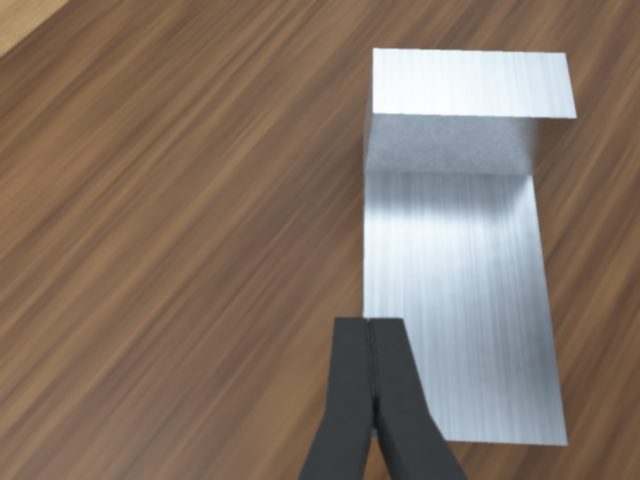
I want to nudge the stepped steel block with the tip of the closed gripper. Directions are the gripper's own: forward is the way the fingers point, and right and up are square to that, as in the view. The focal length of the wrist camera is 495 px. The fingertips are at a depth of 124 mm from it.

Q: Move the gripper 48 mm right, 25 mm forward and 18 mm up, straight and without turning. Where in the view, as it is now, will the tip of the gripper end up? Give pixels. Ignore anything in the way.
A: (541, 222)

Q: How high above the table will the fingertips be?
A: 22 mm

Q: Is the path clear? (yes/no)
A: yes

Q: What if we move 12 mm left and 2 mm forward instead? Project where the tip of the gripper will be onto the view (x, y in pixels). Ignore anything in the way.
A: (320, 328)
